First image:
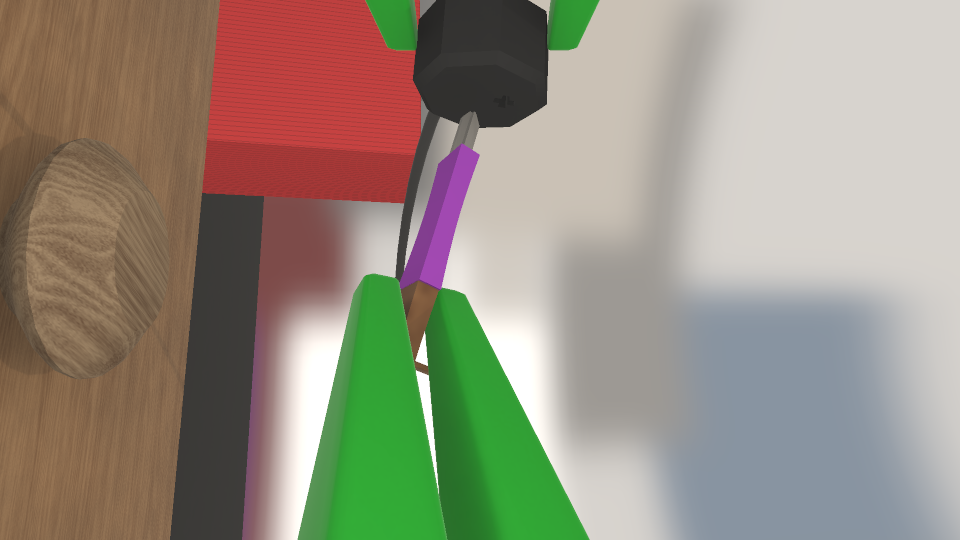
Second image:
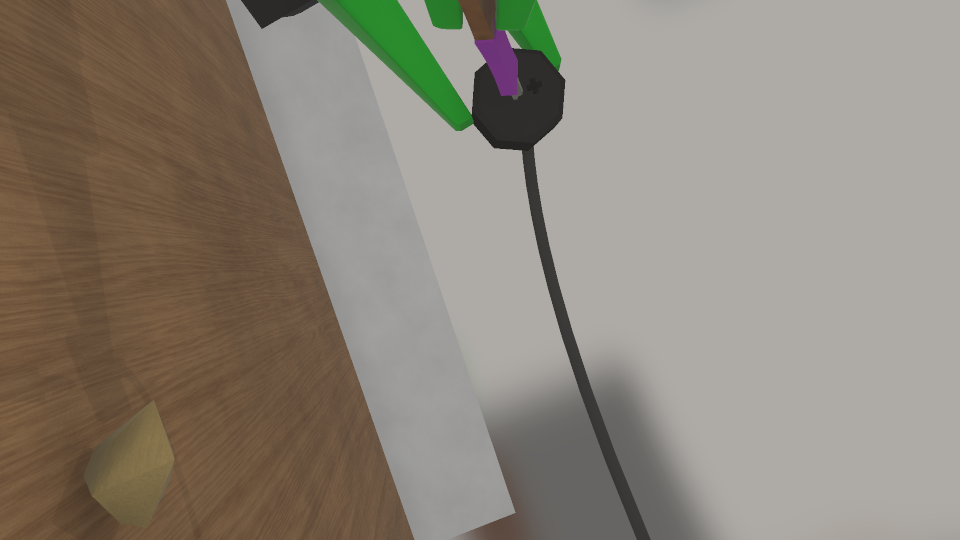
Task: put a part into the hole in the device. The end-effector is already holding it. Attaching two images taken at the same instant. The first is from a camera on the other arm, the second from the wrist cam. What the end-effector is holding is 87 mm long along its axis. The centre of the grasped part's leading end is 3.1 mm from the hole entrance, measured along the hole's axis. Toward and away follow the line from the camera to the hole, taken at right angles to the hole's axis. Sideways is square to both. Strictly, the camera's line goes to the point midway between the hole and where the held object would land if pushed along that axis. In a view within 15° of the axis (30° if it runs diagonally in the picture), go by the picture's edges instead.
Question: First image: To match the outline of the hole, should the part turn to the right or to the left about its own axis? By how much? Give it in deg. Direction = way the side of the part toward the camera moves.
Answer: 19 degrees left
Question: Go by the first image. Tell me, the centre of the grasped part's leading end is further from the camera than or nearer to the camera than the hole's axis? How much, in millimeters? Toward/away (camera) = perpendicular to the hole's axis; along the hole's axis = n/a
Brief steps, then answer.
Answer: The first image: tip at [472, 113], hole at [504, 101]
The second image: tip at [516, 95], hole at [534, 85]
Let g be the gap along the axis, d the offset away from the first image's camera, and s the offset to the right in the first image
s ≈ -6.6 mm
In the first image it looks 2.8 mm out along the axis: 0.85 g + 0.52 d + 0.02 s = 2.8
In the second image it looks -3.3 mm across the axis (right is positive): 0.83 d + 0.55 s = -3.3
Solving: g = 3.2 mm, d = 0.4 mm
So: 0.4 mm further
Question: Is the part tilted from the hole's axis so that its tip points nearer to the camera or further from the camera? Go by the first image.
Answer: further
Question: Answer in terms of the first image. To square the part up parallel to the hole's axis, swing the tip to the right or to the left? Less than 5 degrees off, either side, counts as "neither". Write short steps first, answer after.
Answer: Tip at [472, 113]
30 mm back along its center line: [436, 229]
If it were straight, that would be at [463, 247]
The difference has a component of 26.0 px to the left
At about 5.08 px/mm, that's 26.0 / 5.08 = 5.1 mm
Its rear end leans asin(5.1 / 30) = 10° that way, so its tip points to the right
So: left
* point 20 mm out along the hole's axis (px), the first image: [499, 188]
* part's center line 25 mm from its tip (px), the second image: [501, 58]
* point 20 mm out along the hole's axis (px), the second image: [544, 63]
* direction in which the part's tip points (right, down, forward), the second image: [0.22, 0.04, 0.97]
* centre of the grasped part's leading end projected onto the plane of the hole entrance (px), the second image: [515, 98]
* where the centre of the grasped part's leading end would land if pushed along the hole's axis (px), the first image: [473, 100]
